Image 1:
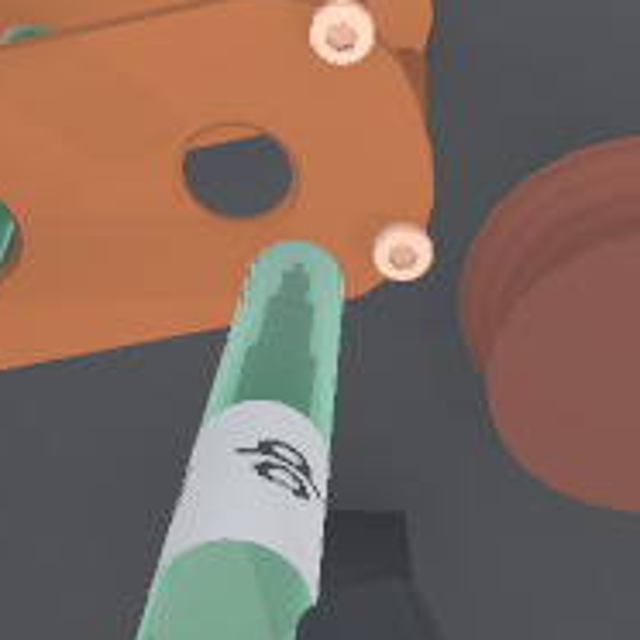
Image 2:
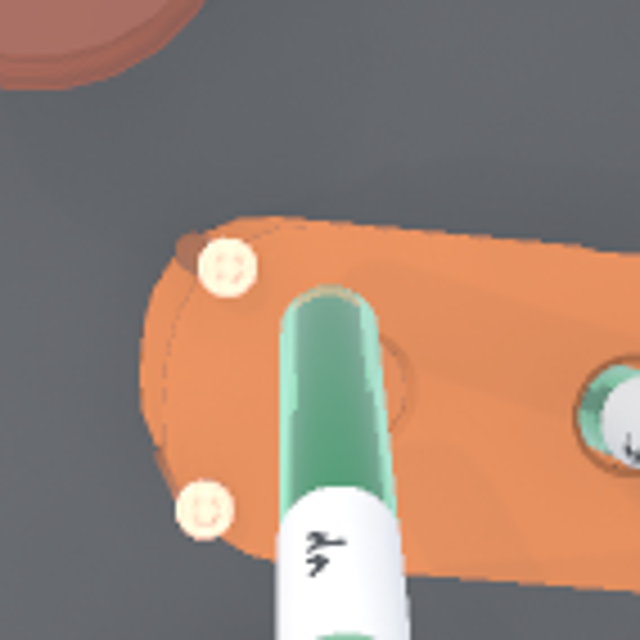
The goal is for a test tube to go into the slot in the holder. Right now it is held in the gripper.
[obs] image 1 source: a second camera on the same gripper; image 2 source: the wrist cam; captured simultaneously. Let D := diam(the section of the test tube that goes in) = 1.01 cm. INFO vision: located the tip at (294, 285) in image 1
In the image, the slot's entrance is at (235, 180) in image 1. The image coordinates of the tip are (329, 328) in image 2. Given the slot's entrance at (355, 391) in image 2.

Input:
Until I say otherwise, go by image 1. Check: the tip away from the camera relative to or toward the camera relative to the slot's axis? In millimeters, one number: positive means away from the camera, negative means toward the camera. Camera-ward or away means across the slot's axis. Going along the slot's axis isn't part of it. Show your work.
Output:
Tip at (294, 285), slot at (235, 180)
Gap along the axis ≈ 11.8 mm
Pushed straight in, it lands at (301, 227)
Its miss has a component of 37.6 px away from the camera
Scale that way ≈ 8.08 px/mm
Offset = 37.6 / 8.08 = 4.7 mm
Answer: 4.7
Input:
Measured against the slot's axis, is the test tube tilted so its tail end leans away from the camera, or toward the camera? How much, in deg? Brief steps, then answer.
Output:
Tip at (294, 285)
50 mm back along its center line: (261, 456)
If it were straight, that would be at (257, 620)
The difference has a component of 144.6 px toward the camera
At about 9.76 px/mm, that's 144.6 / 9.76 = 14.8 mm
Its tail end leans asin(14.8 / 50) = 17° that way, so its tip points away from the camera
Answer: toward, 17°
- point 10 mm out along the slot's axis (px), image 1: (227, 227)
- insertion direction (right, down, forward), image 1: [0.02, -0.58, 0.81]
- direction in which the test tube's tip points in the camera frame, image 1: [0.00, -0.32, 0.95]
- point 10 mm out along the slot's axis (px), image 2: (368, 400)
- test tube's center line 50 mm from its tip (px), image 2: (338, 533)
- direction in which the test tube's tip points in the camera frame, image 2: [0.01, -0.39, 0.92]
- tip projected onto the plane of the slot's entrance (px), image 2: (314, 321)
